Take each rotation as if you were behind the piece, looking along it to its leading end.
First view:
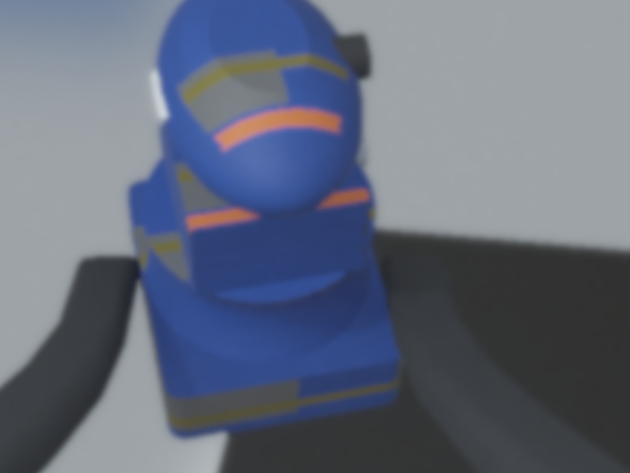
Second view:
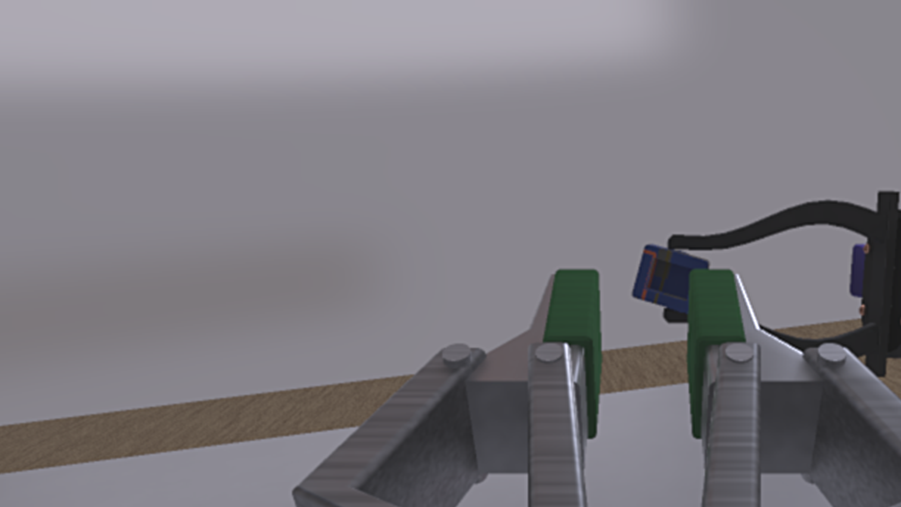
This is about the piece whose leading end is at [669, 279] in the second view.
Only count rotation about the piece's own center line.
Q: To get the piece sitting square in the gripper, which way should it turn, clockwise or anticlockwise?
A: clockwise
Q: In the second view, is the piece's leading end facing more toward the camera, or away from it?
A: toward
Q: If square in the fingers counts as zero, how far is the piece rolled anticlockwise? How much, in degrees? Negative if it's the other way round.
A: 12
